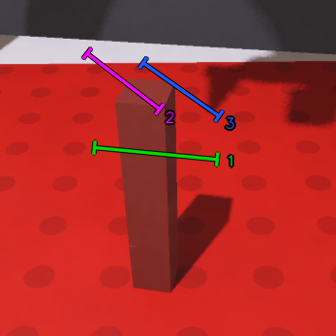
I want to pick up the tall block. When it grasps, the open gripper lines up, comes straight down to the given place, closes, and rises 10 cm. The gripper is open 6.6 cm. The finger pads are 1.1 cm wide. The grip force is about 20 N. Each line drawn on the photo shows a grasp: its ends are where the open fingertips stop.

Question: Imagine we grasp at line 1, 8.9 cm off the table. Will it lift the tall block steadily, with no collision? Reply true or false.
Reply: true
